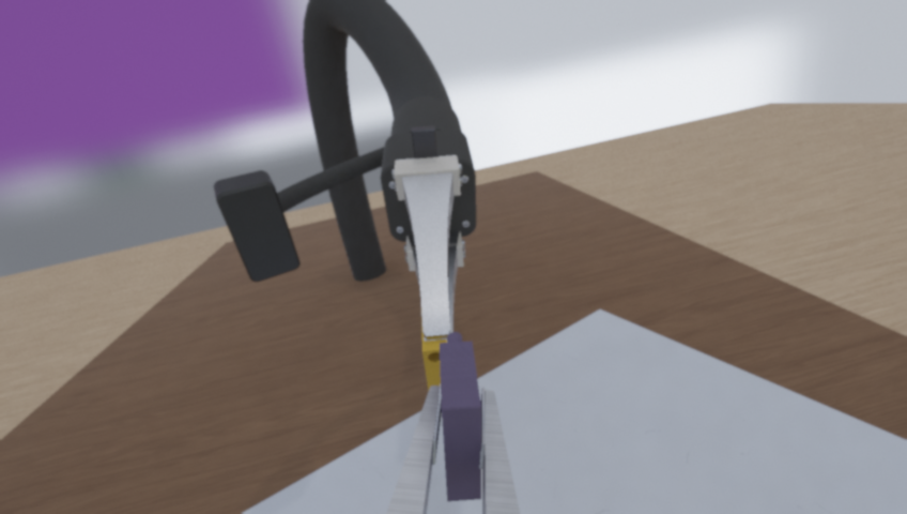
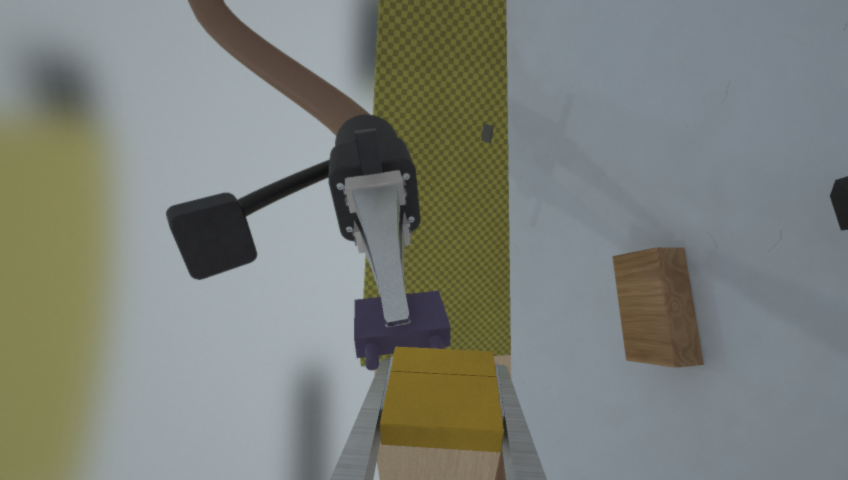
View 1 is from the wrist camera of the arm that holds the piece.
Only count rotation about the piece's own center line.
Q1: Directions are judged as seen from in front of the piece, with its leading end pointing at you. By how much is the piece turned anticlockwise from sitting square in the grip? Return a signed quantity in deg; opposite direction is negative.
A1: -4

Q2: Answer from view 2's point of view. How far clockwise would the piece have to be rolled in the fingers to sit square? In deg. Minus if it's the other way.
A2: -4
